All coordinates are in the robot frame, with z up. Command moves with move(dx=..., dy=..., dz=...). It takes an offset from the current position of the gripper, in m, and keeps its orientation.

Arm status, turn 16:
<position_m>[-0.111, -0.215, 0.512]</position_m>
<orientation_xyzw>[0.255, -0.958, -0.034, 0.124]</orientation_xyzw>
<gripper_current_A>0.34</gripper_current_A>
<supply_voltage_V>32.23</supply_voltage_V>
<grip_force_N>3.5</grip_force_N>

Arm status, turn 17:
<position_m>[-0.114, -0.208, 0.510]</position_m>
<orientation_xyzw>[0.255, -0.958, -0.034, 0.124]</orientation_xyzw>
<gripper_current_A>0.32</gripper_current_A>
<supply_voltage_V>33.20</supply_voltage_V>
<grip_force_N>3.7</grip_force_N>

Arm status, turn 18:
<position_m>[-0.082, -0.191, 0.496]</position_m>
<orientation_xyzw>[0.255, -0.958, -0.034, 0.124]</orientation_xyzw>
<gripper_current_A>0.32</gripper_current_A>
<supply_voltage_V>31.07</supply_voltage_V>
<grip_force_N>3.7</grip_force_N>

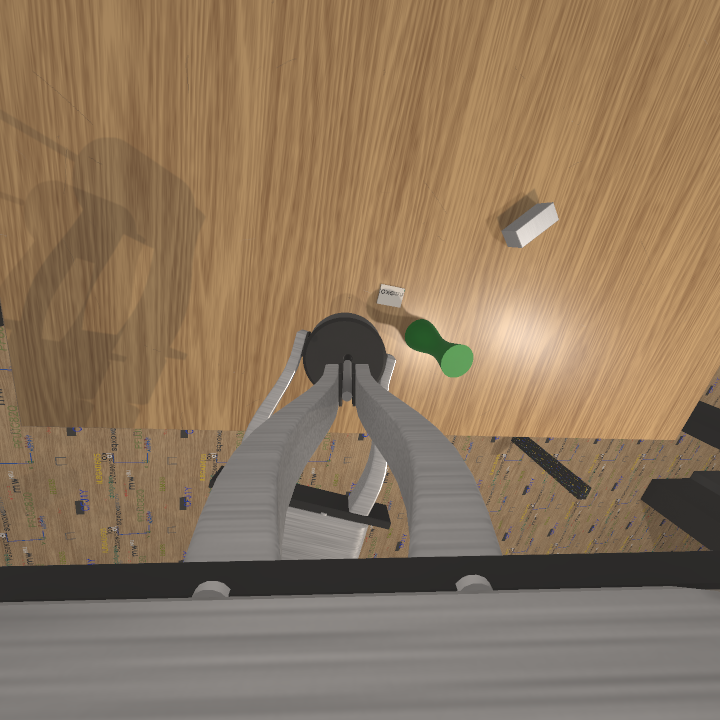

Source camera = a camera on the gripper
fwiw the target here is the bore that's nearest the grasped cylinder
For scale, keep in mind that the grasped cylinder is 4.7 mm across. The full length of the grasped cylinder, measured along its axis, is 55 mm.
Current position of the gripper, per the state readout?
[-0.082, -0.191, 0.496]
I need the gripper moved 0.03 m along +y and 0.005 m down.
move(dx=0.000, dy=0.030, dz=-0.005)
